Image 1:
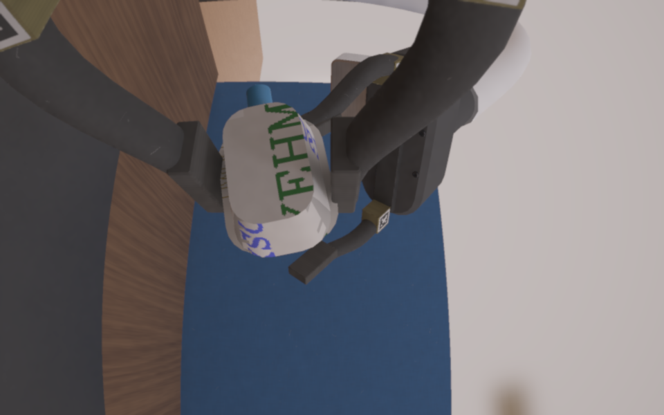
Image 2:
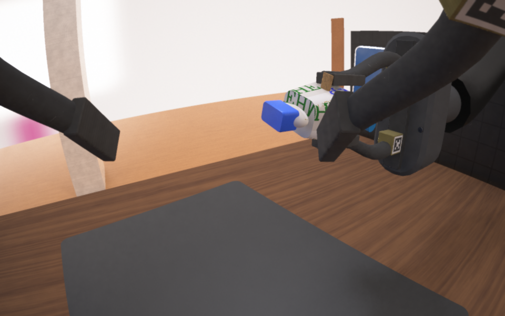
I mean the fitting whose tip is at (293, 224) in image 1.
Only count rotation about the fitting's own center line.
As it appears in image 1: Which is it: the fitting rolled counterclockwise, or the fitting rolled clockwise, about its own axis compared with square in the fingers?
counterclockwise

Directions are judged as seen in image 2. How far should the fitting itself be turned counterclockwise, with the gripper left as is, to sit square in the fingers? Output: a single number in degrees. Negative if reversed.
12.3
